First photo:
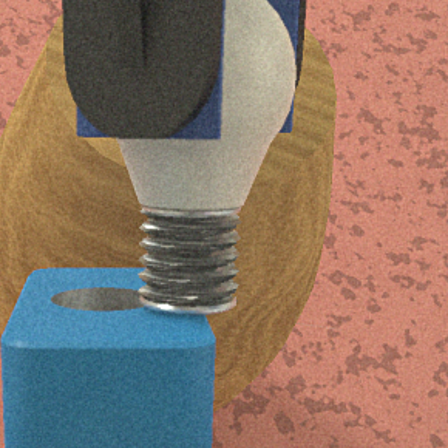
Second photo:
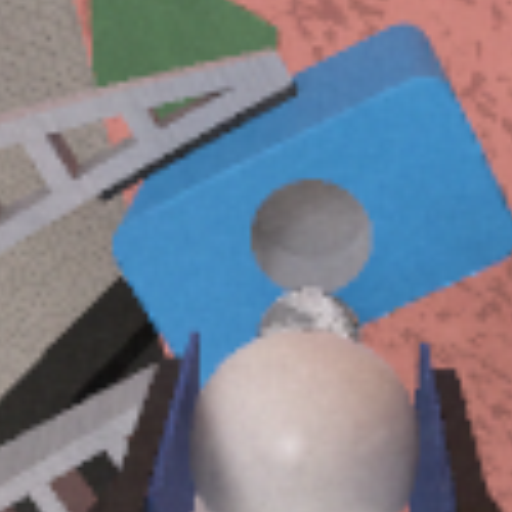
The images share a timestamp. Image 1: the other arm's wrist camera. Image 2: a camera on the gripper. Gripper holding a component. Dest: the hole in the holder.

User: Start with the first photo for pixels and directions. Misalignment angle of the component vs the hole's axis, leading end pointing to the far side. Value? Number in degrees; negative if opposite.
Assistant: 0

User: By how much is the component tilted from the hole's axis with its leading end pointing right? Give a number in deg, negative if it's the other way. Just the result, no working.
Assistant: 0

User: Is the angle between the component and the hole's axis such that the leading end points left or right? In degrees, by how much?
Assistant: 0°

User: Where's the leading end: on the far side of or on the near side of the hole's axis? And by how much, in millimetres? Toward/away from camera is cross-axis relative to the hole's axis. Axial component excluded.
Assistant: 6 mm to the near side

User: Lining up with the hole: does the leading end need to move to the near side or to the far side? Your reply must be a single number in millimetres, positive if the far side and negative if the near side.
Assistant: +6

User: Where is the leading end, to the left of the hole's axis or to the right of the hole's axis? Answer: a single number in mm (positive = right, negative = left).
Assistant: +12

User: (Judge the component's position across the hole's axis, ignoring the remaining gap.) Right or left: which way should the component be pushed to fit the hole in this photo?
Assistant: It should be pushed to the left.
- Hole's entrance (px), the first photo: (103, 298)
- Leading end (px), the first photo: (187, 304)
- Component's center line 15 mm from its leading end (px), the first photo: (191, 195)
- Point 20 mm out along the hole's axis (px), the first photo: (103, 158)
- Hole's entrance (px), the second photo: (311, 238)
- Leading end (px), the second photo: (309, 335)
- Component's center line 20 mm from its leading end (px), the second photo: (306, 405)
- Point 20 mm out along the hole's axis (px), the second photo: (307, 294)
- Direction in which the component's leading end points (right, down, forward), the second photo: [0.01, -0.51, 0.86]
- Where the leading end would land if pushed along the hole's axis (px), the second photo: (309, 333)
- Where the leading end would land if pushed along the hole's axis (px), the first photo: (187, 308)

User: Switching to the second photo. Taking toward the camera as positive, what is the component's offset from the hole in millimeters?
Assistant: -13 mm

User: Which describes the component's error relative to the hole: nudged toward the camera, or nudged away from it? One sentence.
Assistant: It's nudged away from the camera.
